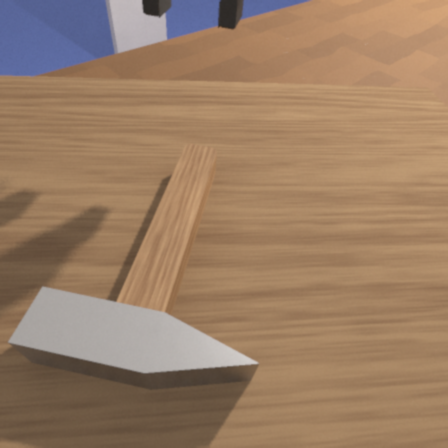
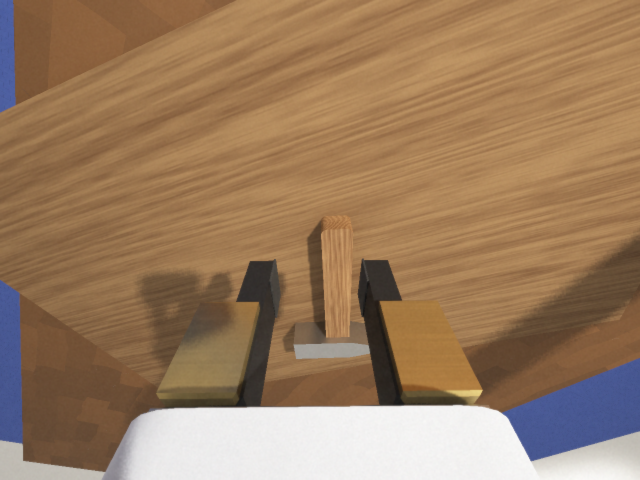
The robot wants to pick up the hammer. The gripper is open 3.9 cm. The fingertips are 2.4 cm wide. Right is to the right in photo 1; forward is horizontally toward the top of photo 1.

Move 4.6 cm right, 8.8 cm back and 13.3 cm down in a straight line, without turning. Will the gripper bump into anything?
Yes
